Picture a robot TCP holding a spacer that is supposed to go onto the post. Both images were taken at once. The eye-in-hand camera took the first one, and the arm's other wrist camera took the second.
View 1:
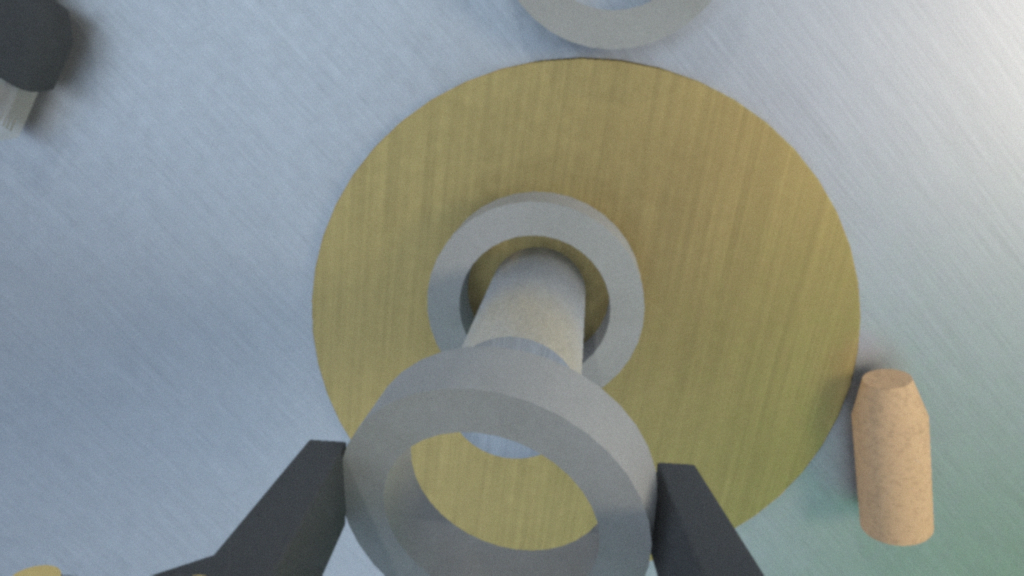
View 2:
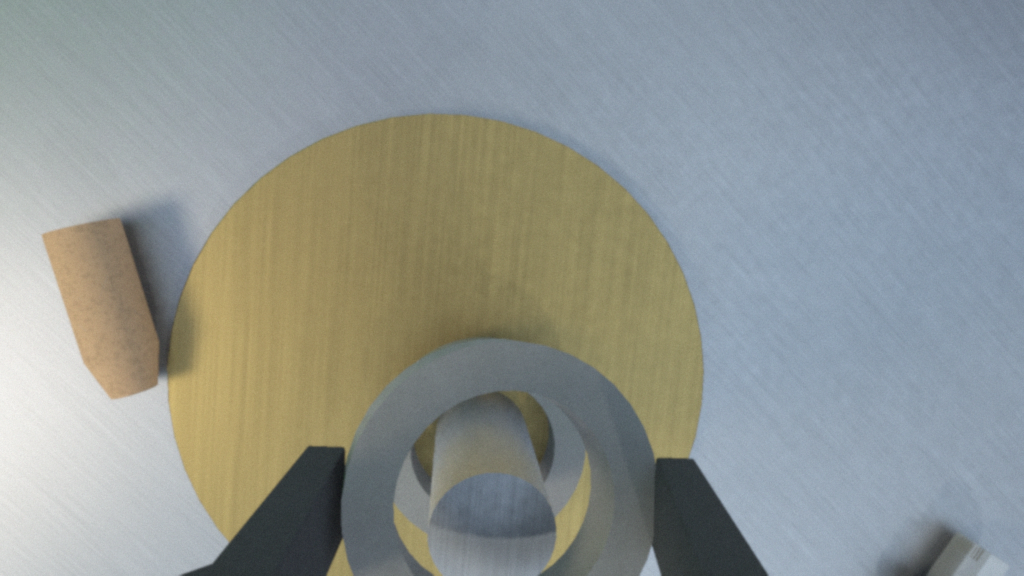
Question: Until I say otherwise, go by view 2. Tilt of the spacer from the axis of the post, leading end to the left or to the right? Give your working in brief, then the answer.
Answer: Leading end at (493, 485)
10 mm back along its center line: (505, 501)
If it were straight, that would be at (496, 512)
The difference has a component of 10.5 px to the right
At about 6.88 px/mm, that's 10.5 / 6.88 = 1.5 mm
Its tail end leans asin(1.5 / 10) = 9° that way, so its leading end points to the left
=> Left
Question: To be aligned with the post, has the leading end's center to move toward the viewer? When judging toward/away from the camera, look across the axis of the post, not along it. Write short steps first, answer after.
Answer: View 2: leading end at (493, 485), post at (492, 534)
View 1: leading end at (507, 473), post at (512, 399)
Let g be the gap along the axis, d the offset away from view 2's camera, and s the offset to the right in view 2
s ≈ 1.1 mm
In view 2 it looks -7.3 mm out along the axis: 0.43 g + 0.9 d - 0.01 s = -7.3
In view 1 it looks 11.4 mm out along the axis: 0.46 g - 0.85 d + 0.25 s = 11.4
Solving: g = 4.9 mm, d = -10.4 mm
=> No
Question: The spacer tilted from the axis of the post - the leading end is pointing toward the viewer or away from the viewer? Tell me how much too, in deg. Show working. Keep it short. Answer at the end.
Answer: Leading end at (493, 485)
10 mm back along its center line: (505, 501)
If it were straight, that would be at (496, 512)
The difference has a component of 8.9 px toward the viewer
At about 6.55 px/mm, that's 8.9 / 6.55 = 1.4 mm
Its tail end leans asin(1.4 / 10) = 8° that way, so its leading end points away from the viewer
=> Away, 8°
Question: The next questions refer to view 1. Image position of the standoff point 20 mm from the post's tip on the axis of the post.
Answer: (496, 467)
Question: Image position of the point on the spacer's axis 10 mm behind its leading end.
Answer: (490, 517)
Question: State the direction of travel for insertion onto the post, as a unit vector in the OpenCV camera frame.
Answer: [0.11, -0.31, 0.94]
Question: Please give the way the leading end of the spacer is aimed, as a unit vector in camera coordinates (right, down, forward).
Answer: [0.25, -0.44, 0.86]
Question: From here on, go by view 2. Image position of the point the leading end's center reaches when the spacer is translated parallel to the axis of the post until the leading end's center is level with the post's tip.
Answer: (491, 474)
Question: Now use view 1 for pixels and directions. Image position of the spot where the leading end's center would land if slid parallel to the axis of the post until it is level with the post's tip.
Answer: (510, 456)
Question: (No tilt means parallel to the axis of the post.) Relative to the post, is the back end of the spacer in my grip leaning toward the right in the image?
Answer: No
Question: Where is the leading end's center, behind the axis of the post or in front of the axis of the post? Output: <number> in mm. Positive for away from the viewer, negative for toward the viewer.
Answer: 10.3
